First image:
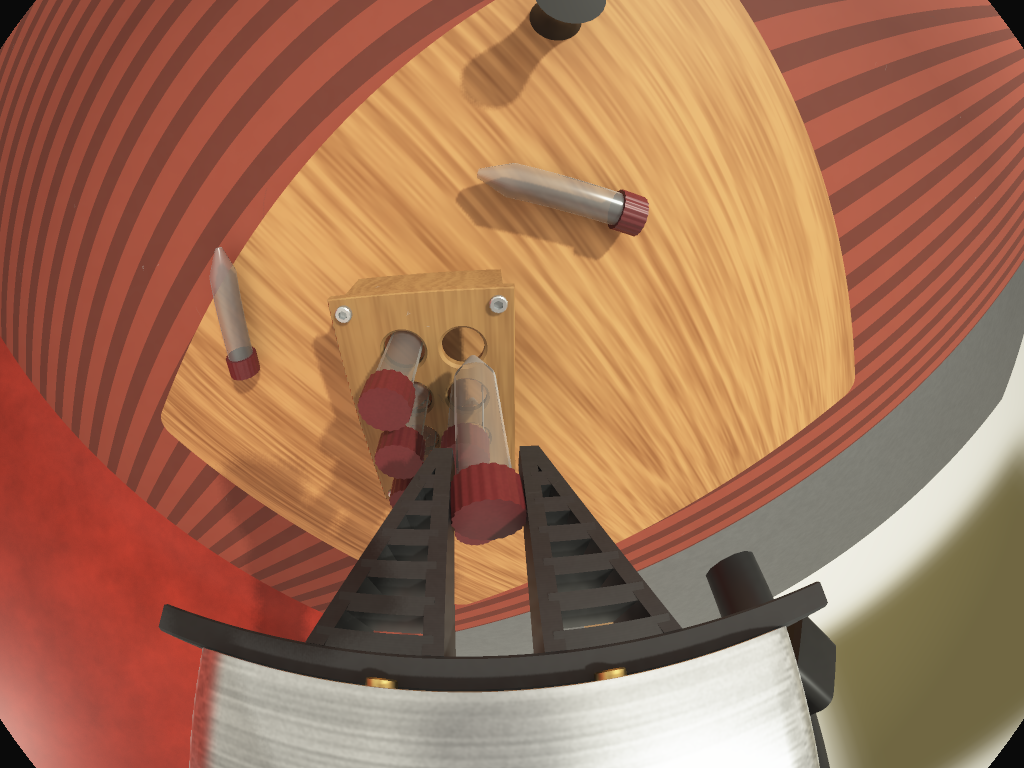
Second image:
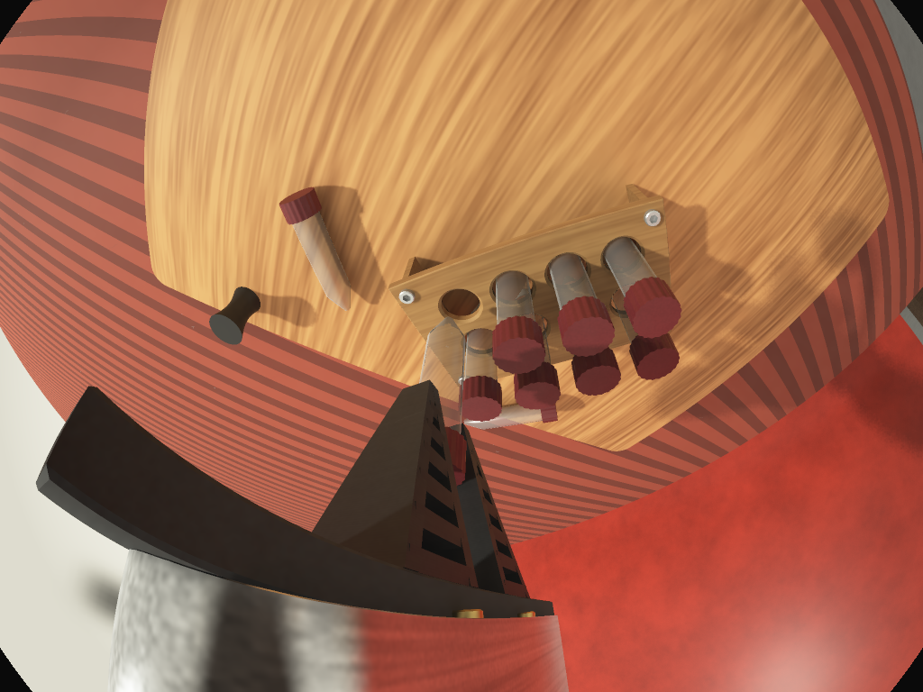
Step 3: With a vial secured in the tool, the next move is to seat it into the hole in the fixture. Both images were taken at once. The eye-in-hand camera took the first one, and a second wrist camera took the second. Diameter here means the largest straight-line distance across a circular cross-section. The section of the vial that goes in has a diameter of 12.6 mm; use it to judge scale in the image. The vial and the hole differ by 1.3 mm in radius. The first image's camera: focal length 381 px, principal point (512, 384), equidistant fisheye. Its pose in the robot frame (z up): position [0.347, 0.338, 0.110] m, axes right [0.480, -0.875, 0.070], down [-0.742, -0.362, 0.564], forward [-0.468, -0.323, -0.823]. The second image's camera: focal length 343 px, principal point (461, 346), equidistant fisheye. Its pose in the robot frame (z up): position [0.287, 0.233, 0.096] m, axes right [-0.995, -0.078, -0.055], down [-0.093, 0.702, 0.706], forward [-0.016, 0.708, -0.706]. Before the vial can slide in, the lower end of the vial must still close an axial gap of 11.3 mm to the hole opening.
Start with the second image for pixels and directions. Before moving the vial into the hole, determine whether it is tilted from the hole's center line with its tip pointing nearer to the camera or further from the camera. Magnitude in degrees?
Further, 4°

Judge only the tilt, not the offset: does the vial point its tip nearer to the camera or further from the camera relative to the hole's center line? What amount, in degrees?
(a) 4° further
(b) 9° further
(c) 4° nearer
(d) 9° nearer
a

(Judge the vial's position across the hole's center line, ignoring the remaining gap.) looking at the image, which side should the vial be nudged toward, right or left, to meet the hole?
right

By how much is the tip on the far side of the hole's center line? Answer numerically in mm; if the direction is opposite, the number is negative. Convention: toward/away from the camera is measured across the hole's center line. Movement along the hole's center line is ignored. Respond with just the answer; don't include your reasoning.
-2.3

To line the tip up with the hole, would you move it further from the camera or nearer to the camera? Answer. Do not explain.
Further
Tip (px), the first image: (473, 359)
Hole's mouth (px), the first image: (462, 348)
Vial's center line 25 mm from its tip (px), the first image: (477, 410)
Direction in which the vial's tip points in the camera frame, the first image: [-0.13, -0.60, 0.79]
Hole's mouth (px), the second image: (460, 306)
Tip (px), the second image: (448, 320)
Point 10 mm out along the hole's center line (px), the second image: (458, 324)
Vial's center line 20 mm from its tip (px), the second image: (444, 358)
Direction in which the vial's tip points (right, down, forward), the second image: [0.04, -0.65, 0.76]
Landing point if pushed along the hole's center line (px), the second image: (451, 300)
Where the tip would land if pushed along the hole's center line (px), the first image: (473, 342)
